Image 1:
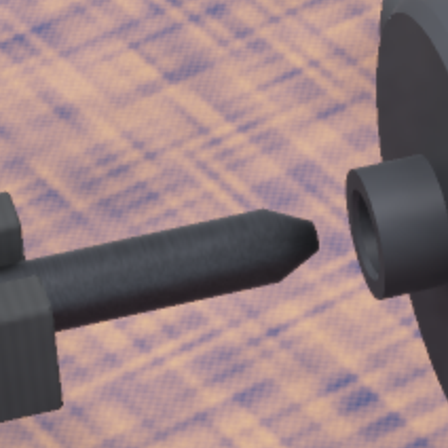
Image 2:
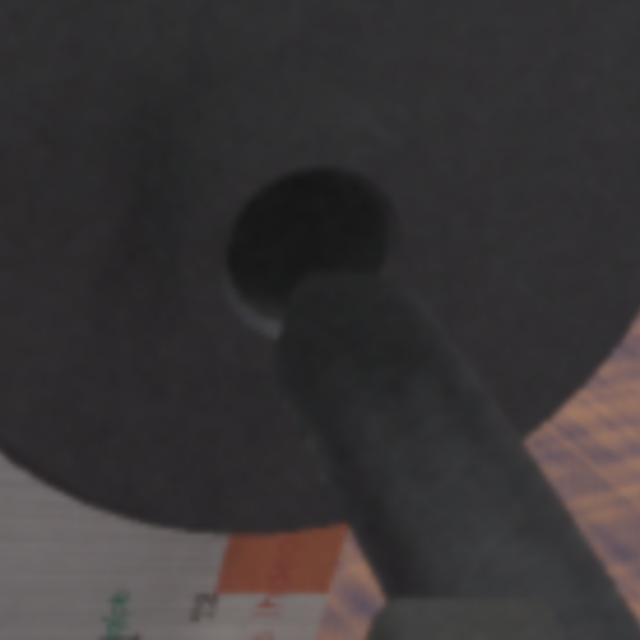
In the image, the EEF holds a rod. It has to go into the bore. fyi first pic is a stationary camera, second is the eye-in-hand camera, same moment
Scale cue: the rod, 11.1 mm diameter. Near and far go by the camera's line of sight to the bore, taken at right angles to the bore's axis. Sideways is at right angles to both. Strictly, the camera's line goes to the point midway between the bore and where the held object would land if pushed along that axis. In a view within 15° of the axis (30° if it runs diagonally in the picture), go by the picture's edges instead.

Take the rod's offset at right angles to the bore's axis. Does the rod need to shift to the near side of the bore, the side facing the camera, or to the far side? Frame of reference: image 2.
far
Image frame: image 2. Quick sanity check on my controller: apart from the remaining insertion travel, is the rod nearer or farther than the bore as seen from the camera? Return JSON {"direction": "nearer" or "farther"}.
{"direction": "nearer"}
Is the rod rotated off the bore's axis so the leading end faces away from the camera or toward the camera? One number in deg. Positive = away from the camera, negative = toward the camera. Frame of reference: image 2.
0
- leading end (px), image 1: [314, 235]
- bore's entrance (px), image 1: [365, 234]
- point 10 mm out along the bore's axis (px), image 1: [299, 249]
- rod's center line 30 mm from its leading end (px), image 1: [116, 279]
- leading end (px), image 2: [321, 301]
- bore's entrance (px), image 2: [312, 256]
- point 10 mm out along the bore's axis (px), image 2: [360, 328]
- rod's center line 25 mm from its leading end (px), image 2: [462, 532]
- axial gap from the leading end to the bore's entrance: 7.1 mm
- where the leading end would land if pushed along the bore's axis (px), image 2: [288, 250]
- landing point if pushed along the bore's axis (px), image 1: [361, 225]
